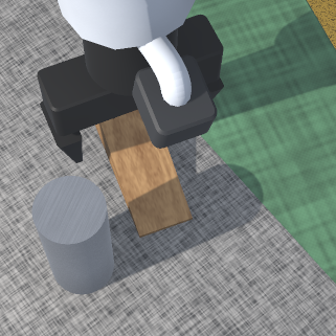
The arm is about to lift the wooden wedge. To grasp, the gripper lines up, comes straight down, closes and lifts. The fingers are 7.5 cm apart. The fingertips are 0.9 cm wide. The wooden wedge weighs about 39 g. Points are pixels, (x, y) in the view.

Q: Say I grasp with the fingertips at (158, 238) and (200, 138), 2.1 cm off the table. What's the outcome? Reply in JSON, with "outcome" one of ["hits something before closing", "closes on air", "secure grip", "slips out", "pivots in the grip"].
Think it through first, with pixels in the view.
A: Way in: clear.
Between the pads: nothing. They close 0.9 cm short of it.
Answer: {"outcome": "closes on air"}
